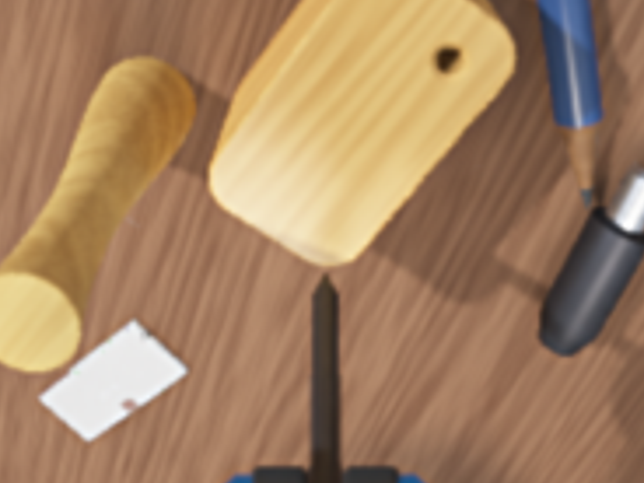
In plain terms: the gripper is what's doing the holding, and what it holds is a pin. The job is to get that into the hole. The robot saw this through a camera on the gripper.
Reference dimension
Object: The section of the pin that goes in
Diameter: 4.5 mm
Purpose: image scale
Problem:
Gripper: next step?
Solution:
Swing the pin's rear end 4° toward the viewer, pivoting on its tip. Shift the pin 24.5 mm to the right and 35.3 mm toward the viewer. Then slide it straight in.

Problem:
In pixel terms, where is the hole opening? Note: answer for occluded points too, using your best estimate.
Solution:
[450, 62]

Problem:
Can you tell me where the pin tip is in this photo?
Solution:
[325, 273]

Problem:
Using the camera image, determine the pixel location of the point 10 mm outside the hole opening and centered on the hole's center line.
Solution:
[457, 81]

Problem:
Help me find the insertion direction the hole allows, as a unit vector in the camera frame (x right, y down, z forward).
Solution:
[0.02, -0.53, 0.85]

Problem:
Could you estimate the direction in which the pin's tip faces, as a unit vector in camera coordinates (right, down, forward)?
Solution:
[0.00, -0.58, 0.81]

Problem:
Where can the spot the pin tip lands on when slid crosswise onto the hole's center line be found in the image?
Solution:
[452, 67]

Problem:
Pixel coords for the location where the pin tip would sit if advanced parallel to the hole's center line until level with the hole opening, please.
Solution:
[325, 265]

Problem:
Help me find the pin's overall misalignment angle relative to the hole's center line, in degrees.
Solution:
4°
